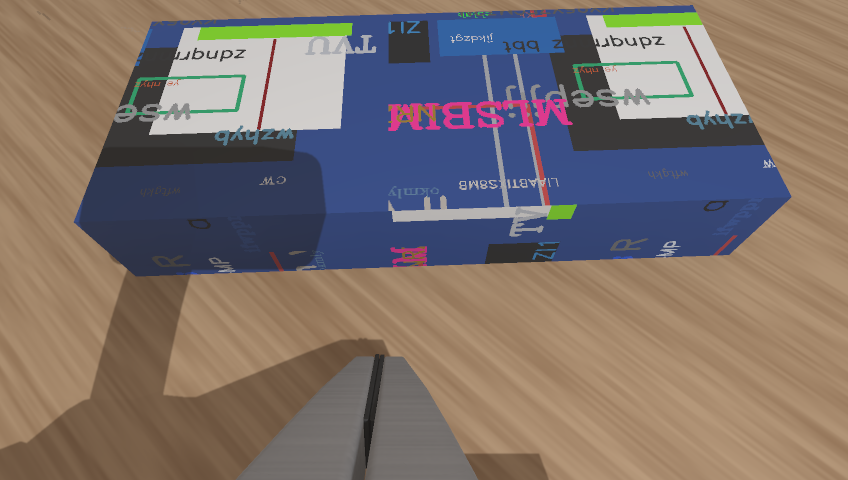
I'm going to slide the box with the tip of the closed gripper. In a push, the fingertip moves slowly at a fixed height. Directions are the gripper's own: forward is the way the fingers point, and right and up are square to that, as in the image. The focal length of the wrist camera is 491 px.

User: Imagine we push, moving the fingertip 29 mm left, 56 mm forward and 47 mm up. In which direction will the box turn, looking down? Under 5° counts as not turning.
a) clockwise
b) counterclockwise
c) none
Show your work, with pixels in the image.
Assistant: The push goes from (380, 375) to (291, 120).
In the image, it goes mostly up.
The center of mass is at (429, 133). Projected to the push's height, it's at (429, 146).
The push's line passes left of the center of mass.
Pushing up, left of the center of mass, turns it clockwise.
Answer: a
